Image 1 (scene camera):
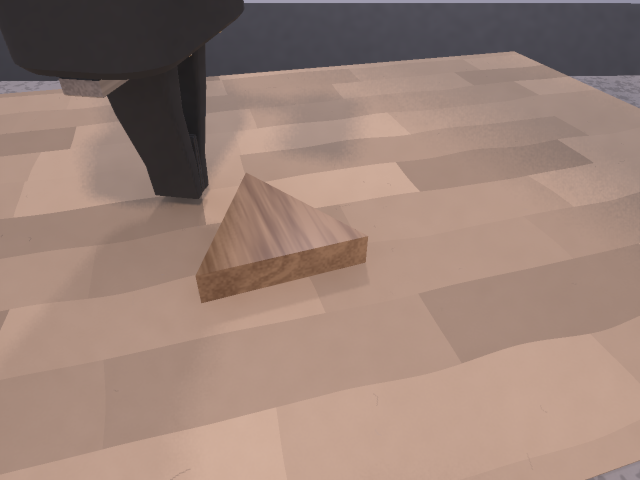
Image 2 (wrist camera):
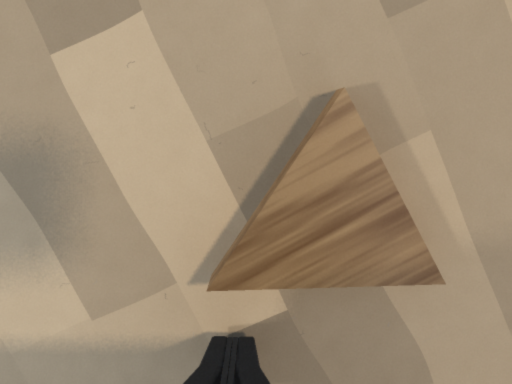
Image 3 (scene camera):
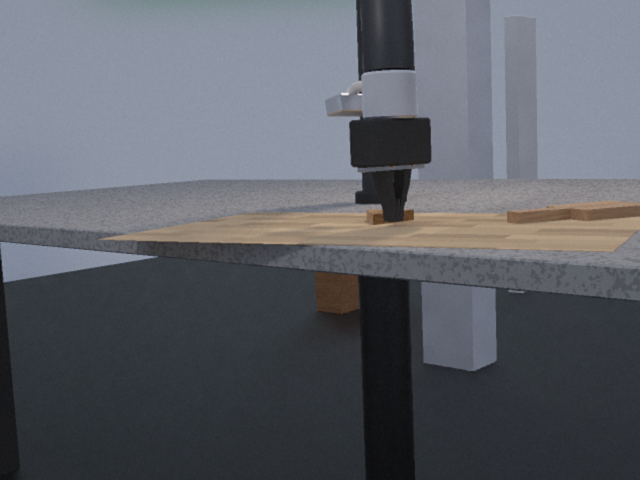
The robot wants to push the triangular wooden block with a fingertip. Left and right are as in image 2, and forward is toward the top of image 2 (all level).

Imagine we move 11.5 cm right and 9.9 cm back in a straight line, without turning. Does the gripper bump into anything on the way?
Yes
